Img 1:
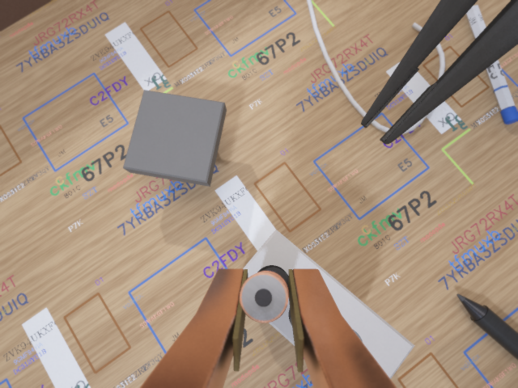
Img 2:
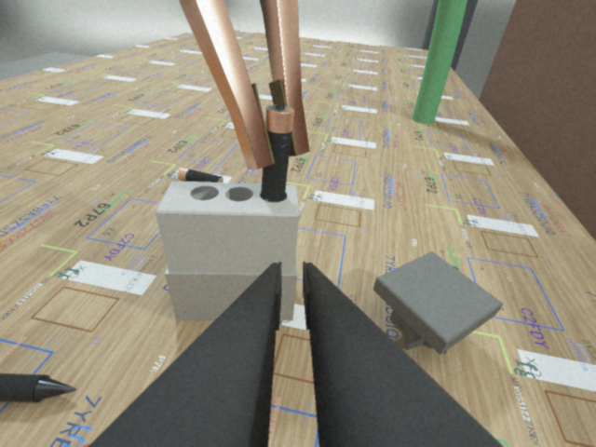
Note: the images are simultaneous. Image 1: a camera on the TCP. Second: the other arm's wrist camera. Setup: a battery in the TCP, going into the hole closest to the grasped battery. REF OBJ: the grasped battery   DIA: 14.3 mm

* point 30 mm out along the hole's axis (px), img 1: x=272, y=290
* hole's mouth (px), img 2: x=273, y=195
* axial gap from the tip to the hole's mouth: 1 mm
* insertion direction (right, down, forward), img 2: [-0.07, 0.80, 0.60]
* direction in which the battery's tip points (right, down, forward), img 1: [0.10, 0.18, 0.98]
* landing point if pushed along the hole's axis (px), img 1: x=273, y=283
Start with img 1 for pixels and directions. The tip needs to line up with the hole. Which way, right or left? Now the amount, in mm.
1 mm left
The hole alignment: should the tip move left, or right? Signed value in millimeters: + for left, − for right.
1
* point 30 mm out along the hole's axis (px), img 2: x=274, y=147
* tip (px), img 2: x=273, y=194
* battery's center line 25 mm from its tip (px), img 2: x=276, y=154
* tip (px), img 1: x=273, y=283
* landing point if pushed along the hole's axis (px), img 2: x=272, y=195
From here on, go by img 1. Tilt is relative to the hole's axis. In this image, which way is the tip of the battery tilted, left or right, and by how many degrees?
Right, 4 degrees
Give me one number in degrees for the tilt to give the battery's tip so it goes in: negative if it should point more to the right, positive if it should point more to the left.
+4°
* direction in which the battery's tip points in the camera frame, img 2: [-0.12, 0.83, 0.55]
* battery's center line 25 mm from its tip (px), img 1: x=269, y=289
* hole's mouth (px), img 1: x=271, y=283
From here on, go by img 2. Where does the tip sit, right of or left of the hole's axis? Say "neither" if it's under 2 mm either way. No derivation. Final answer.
neither
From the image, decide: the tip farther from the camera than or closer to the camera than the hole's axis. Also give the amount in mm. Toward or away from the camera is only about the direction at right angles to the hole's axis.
1 mm closer
